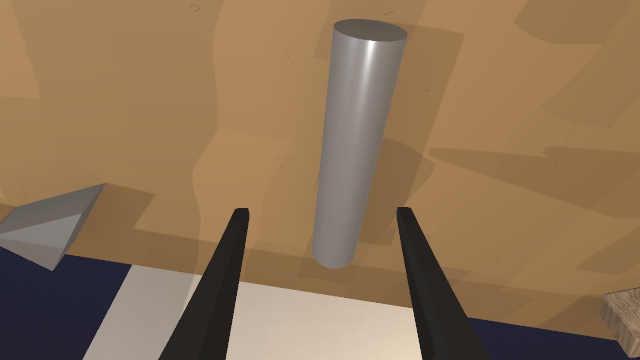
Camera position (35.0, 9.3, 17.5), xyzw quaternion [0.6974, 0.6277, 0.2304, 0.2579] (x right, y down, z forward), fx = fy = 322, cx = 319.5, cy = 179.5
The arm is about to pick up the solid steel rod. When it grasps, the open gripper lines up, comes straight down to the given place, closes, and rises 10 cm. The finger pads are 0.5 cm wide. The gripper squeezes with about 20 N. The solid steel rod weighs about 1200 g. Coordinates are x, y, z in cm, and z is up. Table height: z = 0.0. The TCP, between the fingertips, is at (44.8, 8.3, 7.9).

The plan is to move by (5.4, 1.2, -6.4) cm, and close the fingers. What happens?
It swings in the fingers, since they grip too far from its center of mass.
